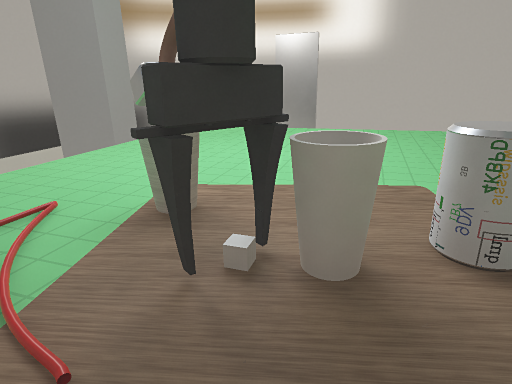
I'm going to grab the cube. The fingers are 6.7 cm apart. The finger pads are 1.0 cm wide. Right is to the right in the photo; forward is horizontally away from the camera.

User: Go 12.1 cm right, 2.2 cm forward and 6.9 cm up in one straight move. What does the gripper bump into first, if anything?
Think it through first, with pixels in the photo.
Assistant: Path of the gripper's tip: (228, 257) to (370, 167)
Height above the table: 0.7 cm to 7.6 cm
After 1.3 cm, a finger hits the cup at (298, 133).
Answer: The cup
